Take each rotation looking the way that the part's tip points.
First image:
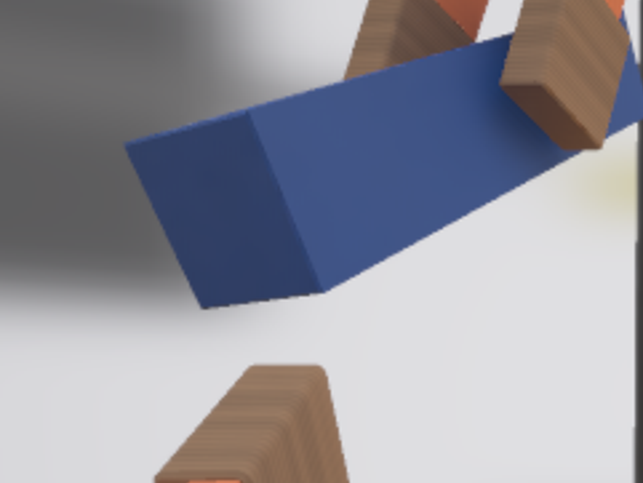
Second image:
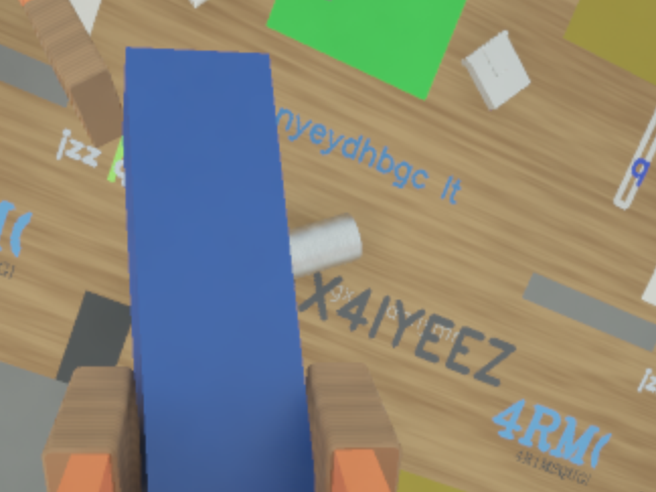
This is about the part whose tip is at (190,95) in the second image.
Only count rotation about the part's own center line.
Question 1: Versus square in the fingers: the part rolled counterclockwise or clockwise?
Clockwise
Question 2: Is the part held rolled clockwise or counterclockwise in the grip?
Clockwise
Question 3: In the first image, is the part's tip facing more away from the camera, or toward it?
Toward
